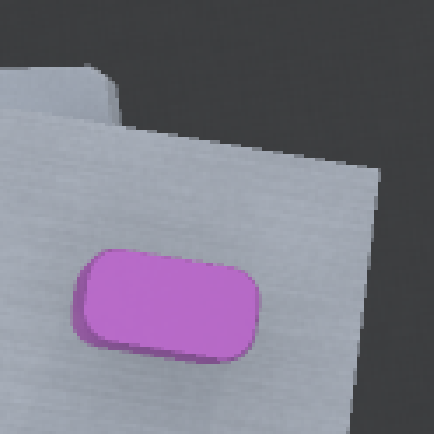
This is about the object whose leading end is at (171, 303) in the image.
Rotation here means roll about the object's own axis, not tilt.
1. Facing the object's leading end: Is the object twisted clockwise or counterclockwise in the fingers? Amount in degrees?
clockwise, 16 degrees

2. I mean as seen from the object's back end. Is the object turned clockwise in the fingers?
no
